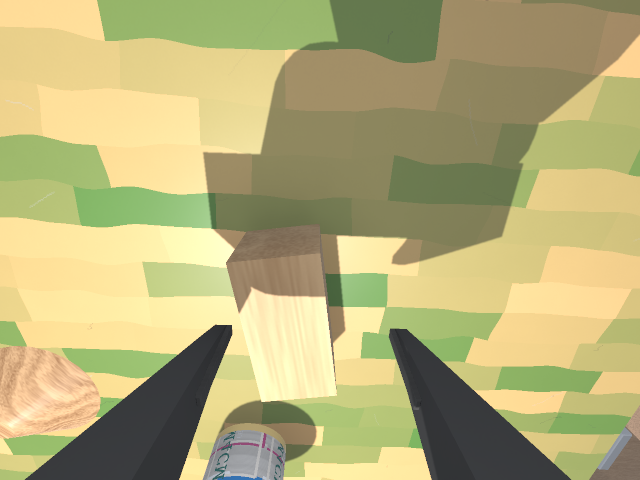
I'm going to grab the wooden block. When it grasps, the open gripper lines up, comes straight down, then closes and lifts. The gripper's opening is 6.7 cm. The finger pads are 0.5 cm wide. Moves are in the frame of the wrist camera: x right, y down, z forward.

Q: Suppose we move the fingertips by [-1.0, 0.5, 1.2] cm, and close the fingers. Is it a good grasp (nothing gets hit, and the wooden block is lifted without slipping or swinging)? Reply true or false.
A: true
